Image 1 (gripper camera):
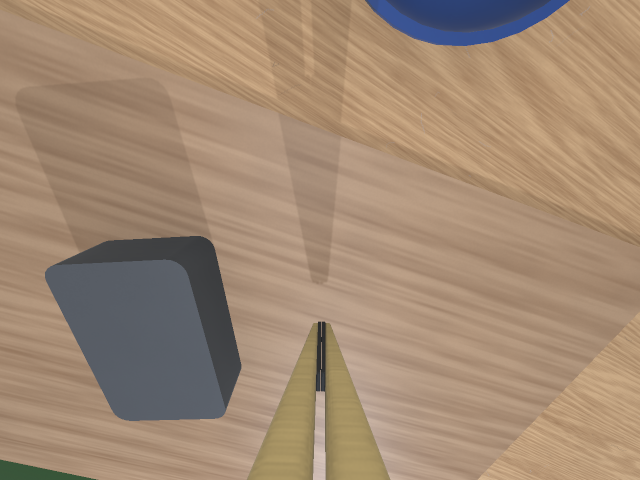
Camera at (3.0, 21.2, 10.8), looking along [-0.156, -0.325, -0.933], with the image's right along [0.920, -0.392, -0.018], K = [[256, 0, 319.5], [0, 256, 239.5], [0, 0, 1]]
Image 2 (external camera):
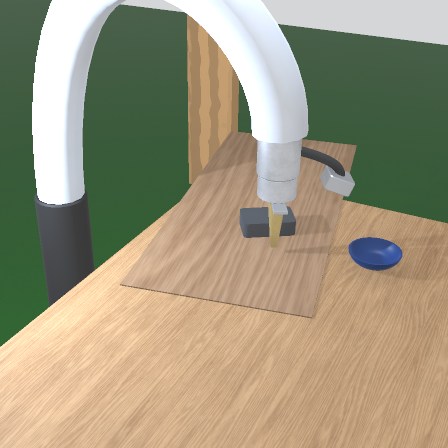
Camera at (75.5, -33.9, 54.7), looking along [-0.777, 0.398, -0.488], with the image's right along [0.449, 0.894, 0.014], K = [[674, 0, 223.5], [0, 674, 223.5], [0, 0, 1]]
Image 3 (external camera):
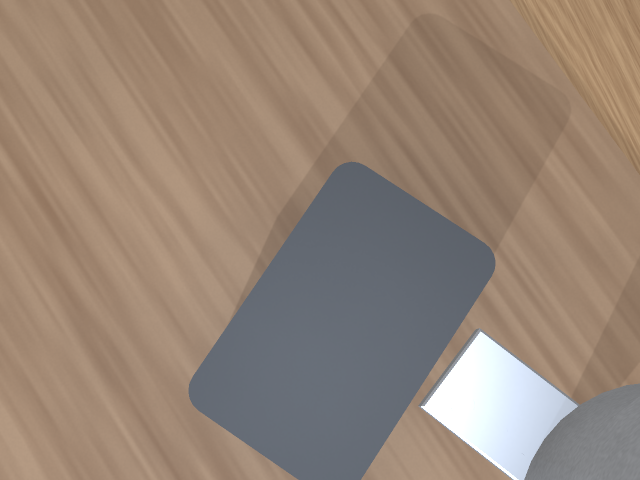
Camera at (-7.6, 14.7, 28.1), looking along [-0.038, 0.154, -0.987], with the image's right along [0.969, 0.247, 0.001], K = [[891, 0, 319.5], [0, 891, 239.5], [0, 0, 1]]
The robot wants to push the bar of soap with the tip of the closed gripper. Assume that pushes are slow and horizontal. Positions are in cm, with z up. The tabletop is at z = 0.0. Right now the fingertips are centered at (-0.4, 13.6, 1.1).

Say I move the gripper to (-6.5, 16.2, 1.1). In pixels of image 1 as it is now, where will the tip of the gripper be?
(182, 329)

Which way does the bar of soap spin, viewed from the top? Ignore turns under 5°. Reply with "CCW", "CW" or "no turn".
no turn
